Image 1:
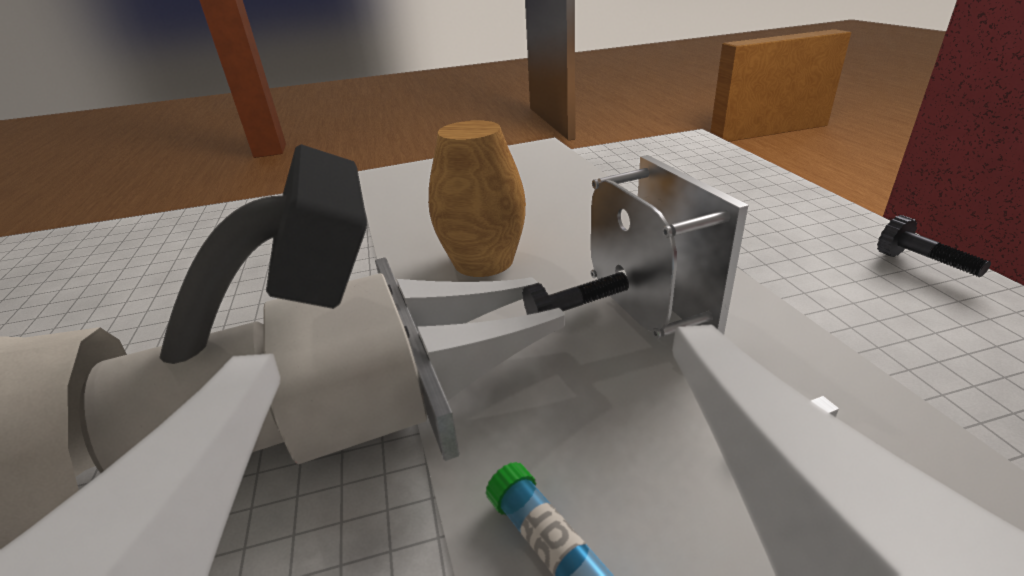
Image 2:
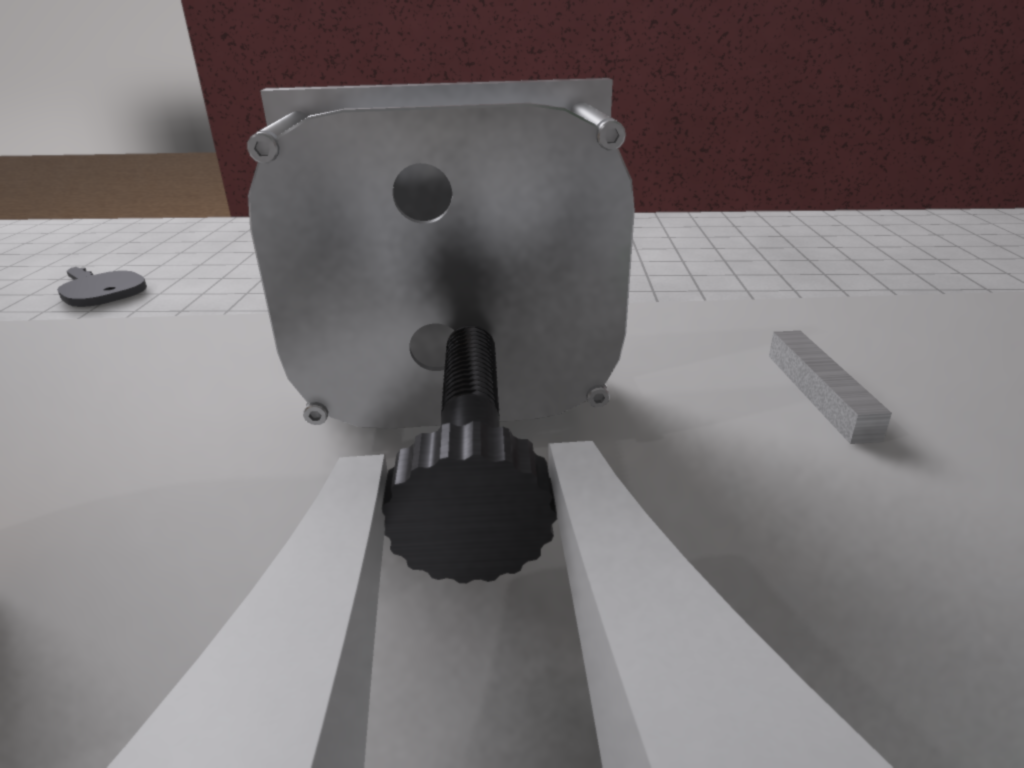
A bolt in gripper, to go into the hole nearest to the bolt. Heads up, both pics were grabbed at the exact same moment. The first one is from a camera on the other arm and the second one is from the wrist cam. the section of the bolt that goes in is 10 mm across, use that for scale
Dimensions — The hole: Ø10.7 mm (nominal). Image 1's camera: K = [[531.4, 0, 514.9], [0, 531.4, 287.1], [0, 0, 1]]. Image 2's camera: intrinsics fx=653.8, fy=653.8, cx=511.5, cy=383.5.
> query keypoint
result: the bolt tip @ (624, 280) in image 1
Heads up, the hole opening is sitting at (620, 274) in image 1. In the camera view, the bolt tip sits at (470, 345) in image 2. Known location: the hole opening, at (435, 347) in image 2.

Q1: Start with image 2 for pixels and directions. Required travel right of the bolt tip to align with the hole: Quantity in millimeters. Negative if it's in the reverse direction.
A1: -7

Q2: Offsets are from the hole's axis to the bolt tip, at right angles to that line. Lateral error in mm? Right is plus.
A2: 7 mm

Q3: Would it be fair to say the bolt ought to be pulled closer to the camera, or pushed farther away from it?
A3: pushed

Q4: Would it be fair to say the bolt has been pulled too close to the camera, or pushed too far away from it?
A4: pulled

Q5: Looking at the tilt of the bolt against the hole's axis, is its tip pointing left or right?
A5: right

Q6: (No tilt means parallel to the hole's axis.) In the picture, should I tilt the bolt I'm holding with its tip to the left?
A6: Yes

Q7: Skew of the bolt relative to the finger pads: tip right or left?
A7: right

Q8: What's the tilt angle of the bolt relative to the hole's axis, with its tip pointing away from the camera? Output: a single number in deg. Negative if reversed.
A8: -3.8

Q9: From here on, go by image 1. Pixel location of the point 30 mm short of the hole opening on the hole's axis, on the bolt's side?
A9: (567, 290)

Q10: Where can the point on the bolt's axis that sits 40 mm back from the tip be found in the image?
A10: (550, 305)

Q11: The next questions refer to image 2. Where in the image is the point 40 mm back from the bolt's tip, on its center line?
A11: (469, 477)

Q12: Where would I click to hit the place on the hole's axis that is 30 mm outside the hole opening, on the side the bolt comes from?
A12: (432, 427)

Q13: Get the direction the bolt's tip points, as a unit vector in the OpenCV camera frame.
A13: [-0.05, -0.54, 0.84]

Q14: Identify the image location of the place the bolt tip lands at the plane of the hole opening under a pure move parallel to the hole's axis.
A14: (470, 340)

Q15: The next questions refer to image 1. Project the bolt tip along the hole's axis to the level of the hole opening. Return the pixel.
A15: (628, 279)
